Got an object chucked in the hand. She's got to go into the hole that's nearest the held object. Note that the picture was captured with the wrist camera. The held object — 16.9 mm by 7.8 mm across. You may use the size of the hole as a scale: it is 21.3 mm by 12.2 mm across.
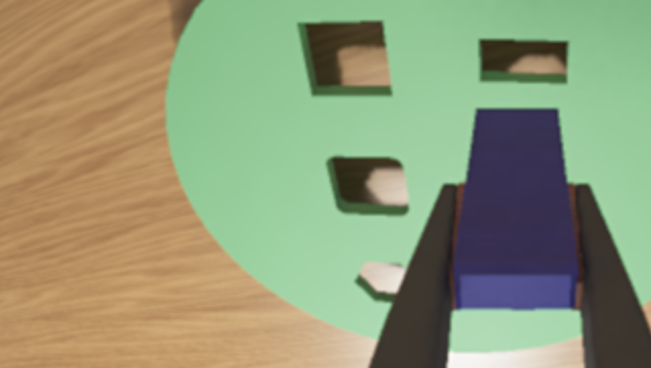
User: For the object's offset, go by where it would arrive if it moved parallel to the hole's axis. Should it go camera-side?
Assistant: No.
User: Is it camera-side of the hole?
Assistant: Yes.
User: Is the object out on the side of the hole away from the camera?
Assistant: No
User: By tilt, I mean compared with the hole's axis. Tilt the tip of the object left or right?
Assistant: Right
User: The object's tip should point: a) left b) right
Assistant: b
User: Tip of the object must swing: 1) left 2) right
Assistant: 2
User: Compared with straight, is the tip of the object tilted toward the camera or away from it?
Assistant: The tip is tilted 12° away from the camera.
